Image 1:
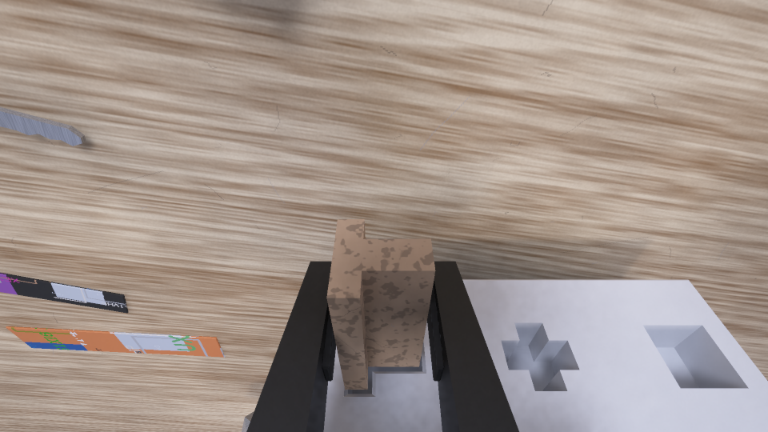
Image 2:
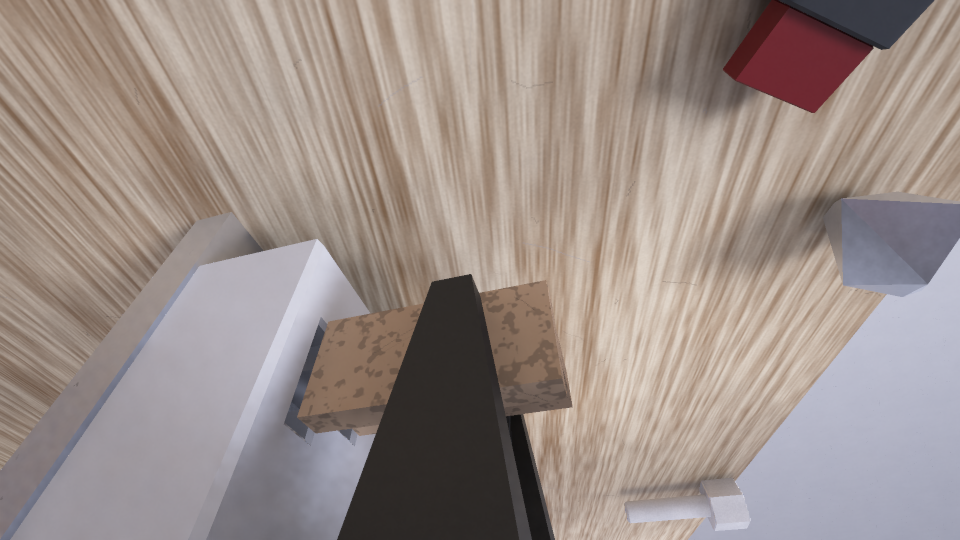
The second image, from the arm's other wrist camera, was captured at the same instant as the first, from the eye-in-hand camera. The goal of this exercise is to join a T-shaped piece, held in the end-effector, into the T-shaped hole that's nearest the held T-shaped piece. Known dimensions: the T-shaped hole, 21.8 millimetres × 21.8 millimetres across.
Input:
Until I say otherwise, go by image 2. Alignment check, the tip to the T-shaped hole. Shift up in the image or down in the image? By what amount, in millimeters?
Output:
0.4 mm down
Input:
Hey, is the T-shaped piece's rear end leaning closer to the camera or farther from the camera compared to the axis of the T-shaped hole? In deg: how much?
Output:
0°
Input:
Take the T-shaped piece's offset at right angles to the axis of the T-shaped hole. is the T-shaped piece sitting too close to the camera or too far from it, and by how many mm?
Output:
too close to the camera, 0.8 mm
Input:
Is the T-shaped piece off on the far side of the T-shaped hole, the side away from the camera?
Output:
No
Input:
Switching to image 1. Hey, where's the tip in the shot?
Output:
x=382, y=352
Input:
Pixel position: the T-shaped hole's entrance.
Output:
x=385, y=354
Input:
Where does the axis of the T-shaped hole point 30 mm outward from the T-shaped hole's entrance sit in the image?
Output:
x=386, y=300
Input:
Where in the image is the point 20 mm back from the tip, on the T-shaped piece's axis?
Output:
x=382, y=317
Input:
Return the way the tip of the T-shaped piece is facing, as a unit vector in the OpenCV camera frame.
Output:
[0.00, 0.73, 0.68]
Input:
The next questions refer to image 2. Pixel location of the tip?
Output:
x=340, y=393
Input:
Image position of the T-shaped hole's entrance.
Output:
x=334, y=395
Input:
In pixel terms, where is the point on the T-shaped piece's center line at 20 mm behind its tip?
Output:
x=431, y=378
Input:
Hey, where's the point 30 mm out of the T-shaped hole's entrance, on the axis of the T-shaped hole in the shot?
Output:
x=472, y=374
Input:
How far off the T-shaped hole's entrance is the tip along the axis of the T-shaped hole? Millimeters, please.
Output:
1.9 mm
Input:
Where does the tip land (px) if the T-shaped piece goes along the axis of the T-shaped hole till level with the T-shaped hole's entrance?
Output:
x=332, y=394
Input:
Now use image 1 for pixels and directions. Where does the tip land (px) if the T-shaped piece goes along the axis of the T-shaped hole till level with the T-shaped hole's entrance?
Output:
x=382, y=355
